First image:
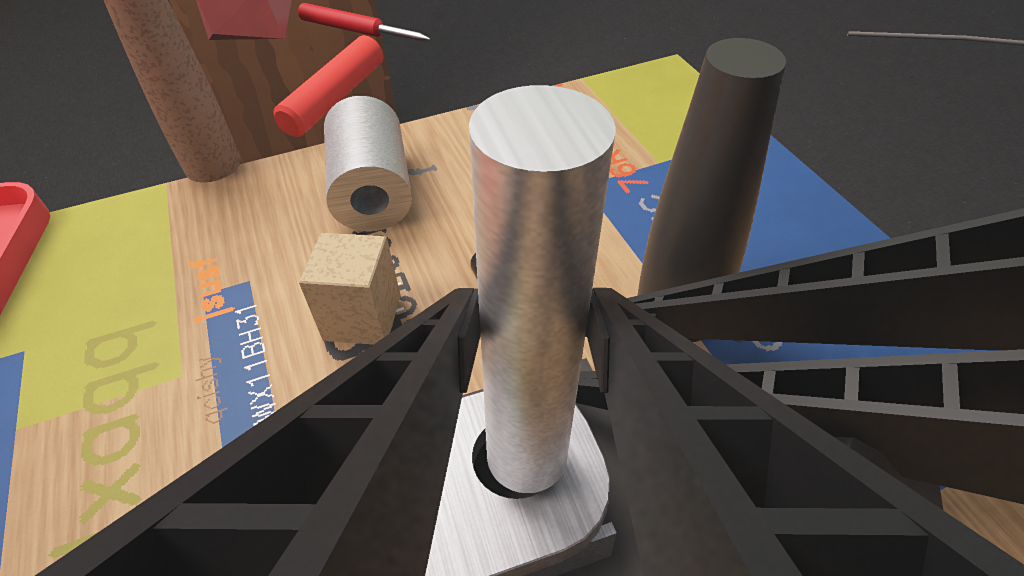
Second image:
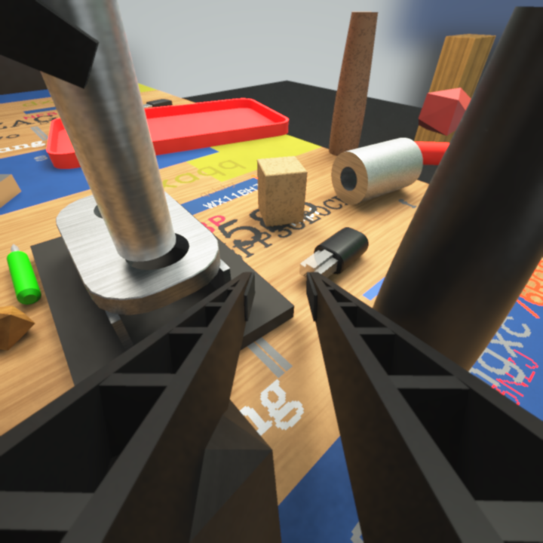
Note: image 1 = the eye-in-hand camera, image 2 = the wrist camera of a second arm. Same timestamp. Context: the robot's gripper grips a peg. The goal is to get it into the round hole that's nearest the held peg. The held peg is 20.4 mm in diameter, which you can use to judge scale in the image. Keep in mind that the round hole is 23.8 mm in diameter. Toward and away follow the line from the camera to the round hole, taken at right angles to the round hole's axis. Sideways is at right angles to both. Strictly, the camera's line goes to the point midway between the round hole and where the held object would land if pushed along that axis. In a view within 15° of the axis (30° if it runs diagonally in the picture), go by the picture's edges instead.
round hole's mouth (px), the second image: (157, 249)
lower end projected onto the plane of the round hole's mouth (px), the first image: (527, 464)
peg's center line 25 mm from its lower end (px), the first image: (529, 403)
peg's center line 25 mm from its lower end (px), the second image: (125, 177)
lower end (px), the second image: (146, 242)
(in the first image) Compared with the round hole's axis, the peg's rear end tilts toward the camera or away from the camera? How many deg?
0 degrees
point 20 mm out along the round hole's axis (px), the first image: (514, 416)
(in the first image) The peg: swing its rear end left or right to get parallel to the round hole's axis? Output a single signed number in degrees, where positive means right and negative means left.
-2
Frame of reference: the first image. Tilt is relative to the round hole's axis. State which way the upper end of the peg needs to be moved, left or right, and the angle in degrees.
Left, 2 degrees
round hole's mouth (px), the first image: (516, 455)
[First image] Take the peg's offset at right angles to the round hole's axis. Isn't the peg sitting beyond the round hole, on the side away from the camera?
No
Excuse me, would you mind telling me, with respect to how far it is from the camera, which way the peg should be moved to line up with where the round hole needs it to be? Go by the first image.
Farther from the camera
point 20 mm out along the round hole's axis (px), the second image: (143, 202)
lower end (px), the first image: (527, 454)
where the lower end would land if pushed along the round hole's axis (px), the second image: (150, 255)
